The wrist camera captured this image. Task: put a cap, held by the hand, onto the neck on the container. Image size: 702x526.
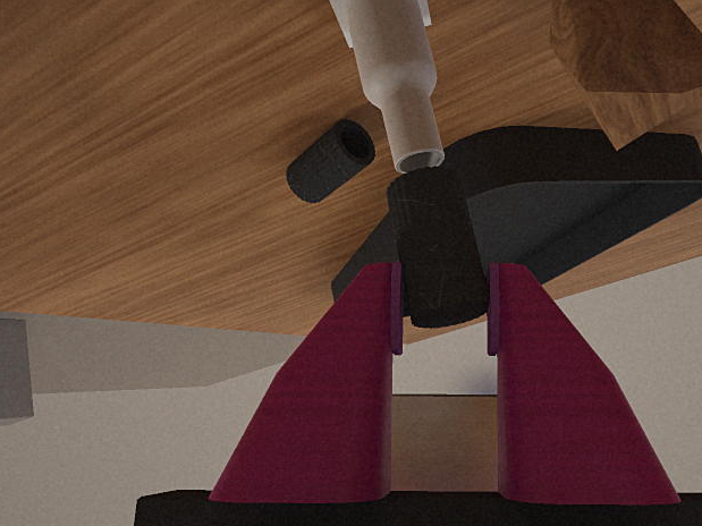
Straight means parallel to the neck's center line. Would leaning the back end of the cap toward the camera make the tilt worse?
Yes
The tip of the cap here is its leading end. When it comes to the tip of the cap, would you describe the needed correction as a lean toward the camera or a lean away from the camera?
Toward
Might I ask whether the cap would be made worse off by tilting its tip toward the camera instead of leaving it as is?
No
